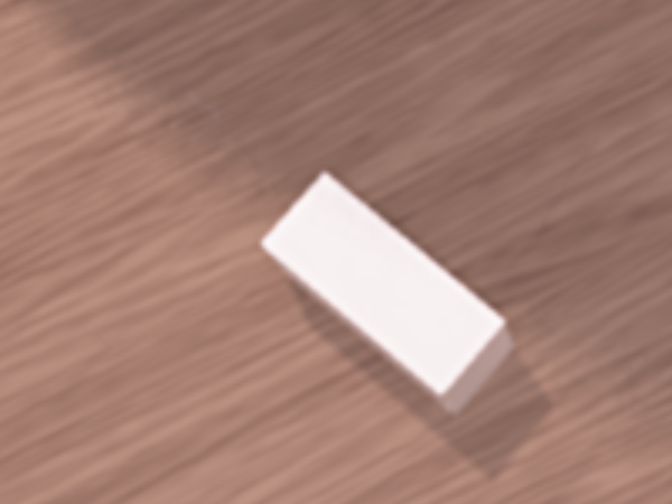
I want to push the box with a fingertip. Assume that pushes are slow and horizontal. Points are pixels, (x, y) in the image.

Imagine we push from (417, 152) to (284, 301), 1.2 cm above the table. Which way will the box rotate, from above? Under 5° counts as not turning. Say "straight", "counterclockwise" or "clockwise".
counterclockwise
